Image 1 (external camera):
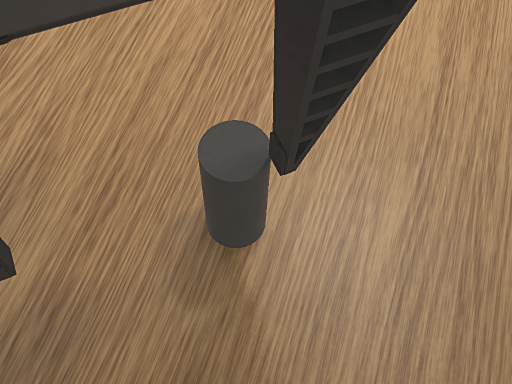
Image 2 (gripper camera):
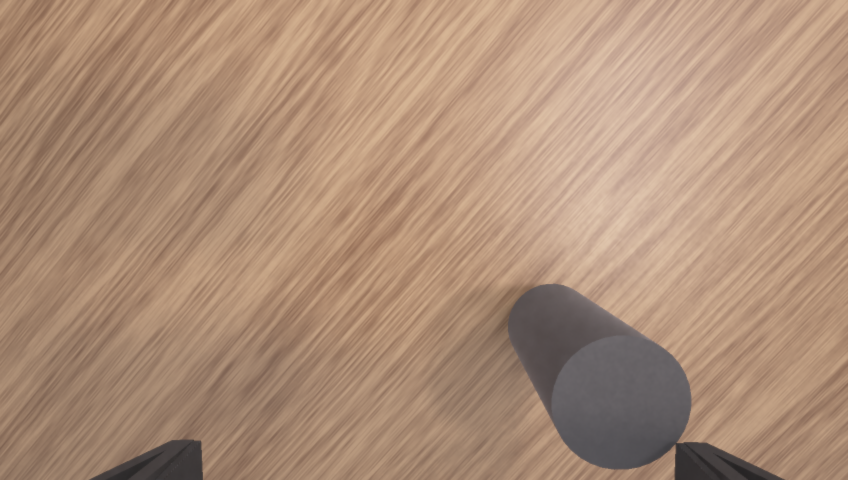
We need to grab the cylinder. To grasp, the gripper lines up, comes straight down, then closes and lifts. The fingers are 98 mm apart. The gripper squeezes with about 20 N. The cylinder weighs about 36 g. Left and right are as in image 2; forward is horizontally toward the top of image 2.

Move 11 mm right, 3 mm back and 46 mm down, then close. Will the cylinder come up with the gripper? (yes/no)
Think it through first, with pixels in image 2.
Open fingertips: (310, 392) and (636, 393)
Their height above the table: 17 mm
Way in: clear.
The fingers overlap it by 45 mm from their tips.
They only catch its edge, so the first finger pushes it aside.
Answer: no
